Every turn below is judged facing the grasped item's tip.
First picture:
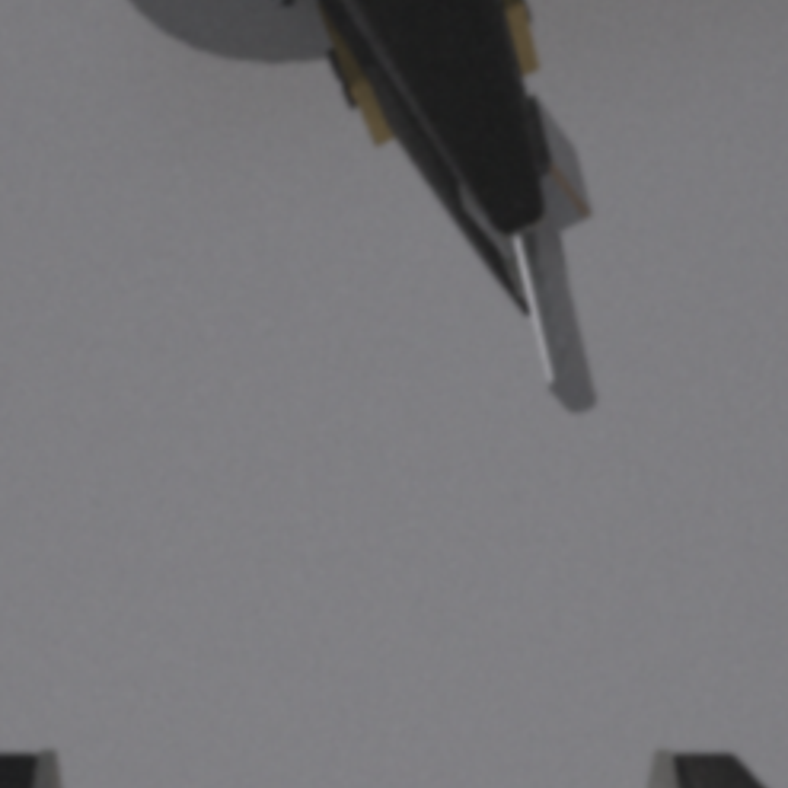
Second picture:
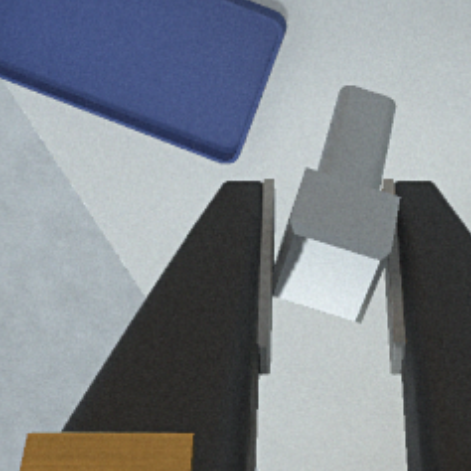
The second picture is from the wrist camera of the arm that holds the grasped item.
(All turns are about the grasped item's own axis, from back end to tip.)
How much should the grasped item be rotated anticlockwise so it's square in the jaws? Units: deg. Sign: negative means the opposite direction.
-14.9
